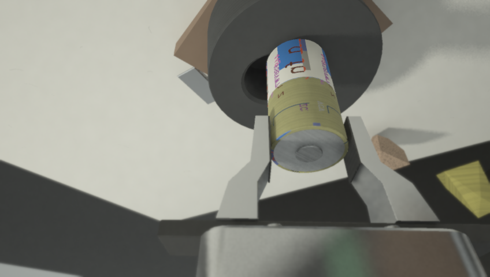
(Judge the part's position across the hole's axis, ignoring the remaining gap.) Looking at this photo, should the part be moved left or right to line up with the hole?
It should be moved left.

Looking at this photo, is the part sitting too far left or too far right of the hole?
It's sitting too far right.

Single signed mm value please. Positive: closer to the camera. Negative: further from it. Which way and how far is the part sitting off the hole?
8.2

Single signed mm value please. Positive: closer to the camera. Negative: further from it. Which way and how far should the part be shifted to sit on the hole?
-8.2

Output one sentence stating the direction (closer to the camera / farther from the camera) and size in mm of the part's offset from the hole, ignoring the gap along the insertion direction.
The part is 8.2 mm closer to the camera.

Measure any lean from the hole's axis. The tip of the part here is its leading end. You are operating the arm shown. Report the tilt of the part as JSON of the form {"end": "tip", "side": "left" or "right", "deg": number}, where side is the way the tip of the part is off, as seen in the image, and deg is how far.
{"end": "tip", "side": "right", "deg": 7}

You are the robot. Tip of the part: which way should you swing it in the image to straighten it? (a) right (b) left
b

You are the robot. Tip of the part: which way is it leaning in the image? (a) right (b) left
a
